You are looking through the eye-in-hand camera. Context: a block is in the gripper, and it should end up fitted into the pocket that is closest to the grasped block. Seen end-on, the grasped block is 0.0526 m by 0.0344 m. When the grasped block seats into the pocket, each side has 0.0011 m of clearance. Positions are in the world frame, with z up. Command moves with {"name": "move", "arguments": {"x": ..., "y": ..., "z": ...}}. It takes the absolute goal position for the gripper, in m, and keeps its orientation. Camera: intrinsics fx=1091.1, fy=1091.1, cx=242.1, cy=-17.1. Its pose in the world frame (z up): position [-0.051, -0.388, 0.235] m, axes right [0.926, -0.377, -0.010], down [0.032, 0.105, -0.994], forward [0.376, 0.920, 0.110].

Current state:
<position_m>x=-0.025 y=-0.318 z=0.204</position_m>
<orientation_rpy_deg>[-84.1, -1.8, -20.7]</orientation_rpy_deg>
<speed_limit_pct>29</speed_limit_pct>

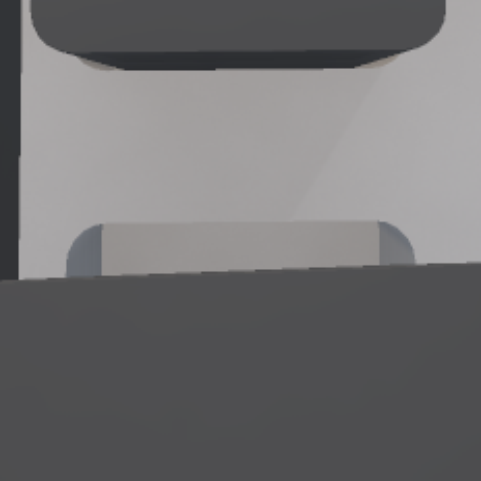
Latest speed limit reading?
29%
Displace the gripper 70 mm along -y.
{"name": "move", "arguments": {"x": -0.025, "y": -0.388, "z": 0.204}}
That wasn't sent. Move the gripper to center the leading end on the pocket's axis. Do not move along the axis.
{"name": "move", "arguments": {"x": -0.025, "y": -0.318, "z": 0.207}}
